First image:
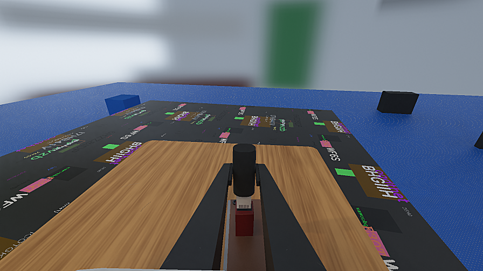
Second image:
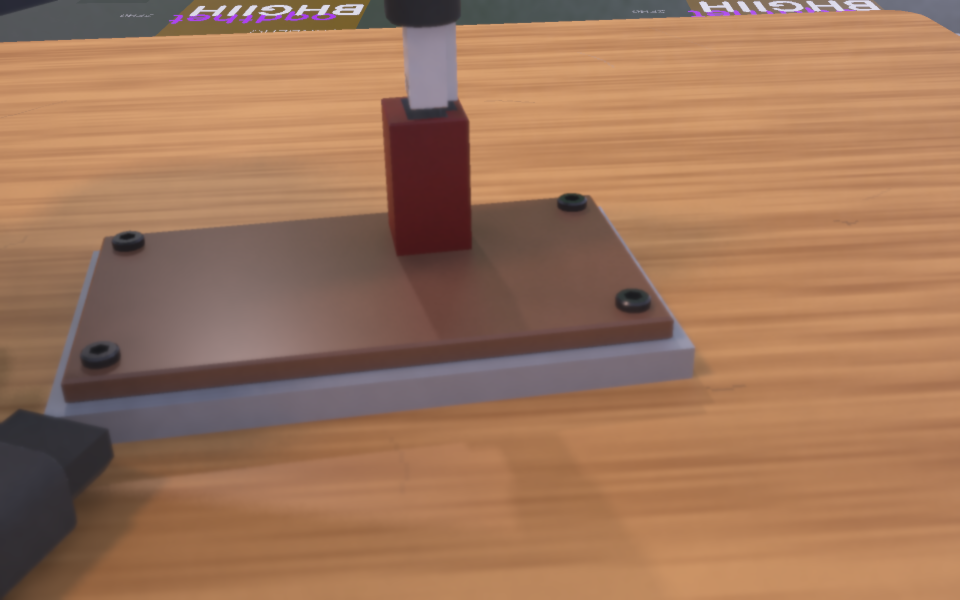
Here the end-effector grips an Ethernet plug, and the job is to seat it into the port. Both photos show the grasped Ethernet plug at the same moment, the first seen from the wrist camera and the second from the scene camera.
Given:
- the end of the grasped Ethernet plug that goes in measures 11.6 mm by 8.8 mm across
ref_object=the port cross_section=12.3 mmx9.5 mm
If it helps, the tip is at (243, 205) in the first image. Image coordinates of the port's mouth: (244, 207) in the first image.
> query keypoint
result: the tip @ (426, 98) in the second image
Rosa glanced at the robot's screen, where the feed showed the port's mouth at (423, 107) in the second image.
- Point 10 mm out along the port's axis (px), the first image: (244, 198)
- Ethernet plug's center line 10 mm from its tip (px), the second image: (423, 44)
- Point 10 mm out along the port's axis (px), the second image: (421, 53)
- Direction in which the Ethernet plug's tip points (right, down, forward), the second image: [0.02, 0.88, 0.48]
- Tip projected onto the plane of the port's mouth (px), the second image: (426, 106)
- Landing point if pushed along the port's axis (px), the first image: (243, 206)
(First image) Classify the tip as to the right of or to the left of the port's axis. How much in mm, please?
Left, 0.6 mm
